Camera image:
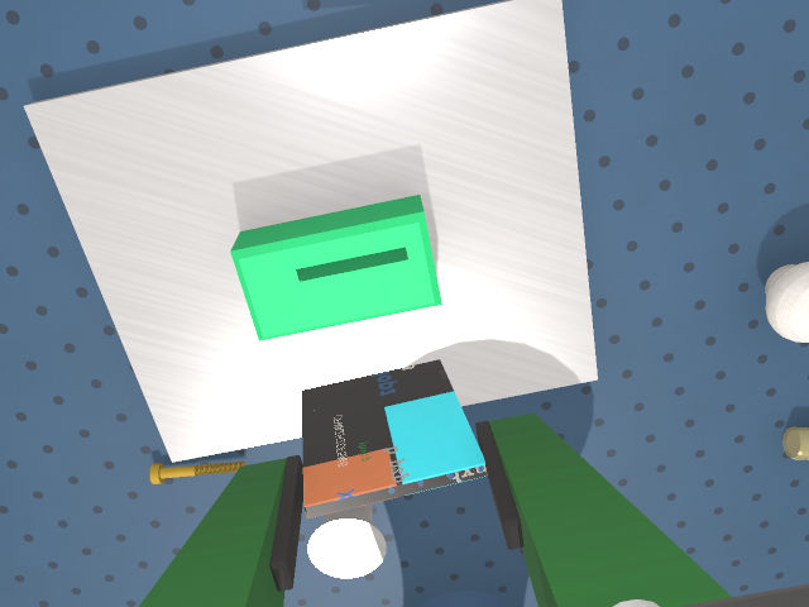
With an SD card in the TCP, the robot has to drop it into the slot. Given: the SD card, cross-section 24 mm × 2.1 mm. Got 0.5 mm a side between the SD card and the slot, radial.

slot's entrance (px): x=352, y=264
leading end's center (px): x=372, y=379
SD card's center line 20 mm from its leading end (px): x=386, y=441
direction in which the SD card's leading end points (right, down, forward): [-0.14, -0.35, 0.93]
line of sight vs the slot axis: 21°
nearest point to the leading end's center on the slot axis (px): x=347, y=358
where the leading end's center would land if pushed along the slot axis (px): x=371, y=282
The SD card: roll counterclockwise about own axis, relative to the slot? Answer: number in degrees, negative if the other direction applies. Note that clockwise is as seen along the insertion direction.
-2
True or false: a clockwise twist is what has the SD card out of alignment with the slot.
True
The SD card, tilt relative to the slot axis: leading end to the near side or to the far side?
far side
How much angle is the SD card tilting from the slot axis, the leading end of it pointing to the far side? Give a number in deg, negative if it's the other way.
4
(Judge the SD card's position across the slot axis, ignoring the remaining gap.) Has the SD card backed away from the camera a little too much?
Yes
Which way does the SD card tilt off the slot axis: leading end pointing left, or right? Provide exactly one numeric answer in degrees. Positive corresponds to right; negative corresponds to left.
-5
